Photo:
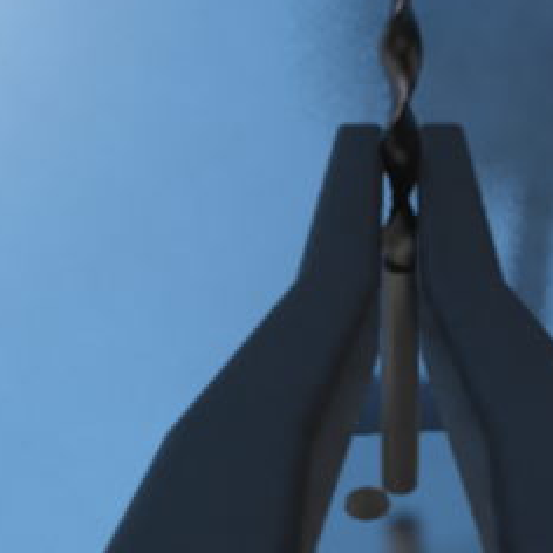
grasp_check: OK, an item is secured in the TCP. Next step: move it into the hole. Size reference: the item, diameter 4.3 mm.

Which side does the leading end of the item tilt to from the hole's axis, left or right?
Left

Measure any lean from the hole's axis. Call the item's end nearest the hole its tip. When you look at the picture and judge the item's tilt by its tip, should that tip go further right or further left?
The tip should go further right.

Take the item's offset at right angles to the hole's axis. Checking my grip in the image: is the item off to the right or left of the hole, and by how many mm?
Right, 4 mm

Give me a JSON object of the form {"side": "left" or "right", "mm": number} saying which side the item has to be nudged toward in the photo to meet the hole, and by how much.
{"side": "left", "mm": 4}

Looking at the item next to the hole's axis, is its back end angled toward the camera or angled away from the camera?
Toward

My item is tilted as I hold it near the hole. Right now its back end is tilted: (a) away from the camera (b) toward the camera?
b
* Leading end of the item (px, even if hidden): x=399, y=483
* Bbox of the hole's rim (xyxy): [345, 486, 390, 519]
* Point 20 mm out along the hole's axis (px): x=356, y=352
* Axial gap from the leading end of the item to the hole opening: 3 mm
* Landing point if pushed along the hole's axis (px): x=401, y=502
